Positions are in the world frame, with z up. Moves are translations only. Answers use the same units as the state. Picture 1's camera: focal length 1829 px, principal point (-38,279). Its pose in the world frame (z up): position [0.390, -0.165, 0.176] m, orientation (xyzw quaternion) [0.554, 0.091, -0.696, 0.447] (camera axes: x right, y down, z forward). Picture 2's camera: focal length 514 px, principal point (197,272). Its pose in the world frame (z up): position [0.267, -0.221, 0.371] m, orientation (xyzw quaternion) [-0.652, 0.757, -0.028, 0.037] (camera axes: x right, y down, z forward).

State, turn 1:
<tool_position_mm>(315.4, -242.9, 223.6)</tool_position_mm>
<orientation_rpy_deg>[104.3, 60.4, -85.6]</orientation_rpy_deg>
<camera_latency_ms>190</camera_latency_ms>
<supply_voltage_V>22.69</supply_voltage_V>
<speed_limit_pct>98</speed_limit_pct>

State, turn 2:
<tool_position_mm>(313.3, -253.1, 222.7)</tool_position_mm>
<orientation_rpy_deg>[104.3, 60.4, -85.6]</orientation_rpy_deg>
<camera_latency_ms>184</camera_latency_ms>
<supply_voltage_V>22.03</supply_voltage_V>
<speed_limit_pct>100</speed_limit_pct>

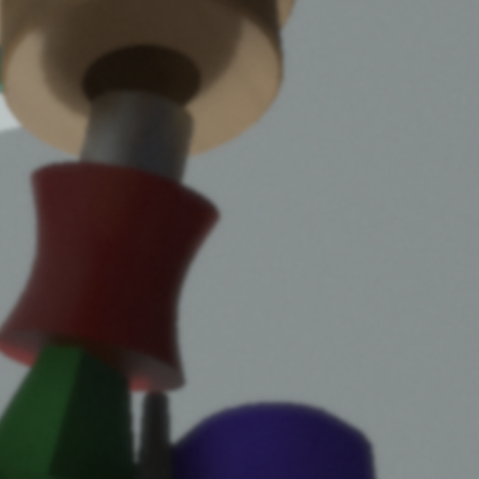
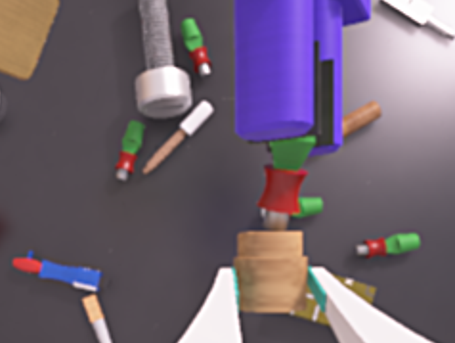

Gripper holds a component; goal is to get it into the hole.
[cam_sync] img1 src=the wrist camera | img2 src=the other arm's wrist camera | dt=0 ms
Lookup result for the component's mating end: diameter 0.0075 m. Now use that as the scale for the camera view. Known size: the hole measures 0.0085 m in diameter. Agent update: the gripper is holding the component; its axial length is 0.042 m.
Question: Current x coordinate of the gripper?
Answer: 313.3

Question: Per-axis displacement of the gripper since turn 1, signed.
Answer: (-2.1, -10.2, -0.9)

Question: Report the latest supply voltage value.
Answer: 22.03 V
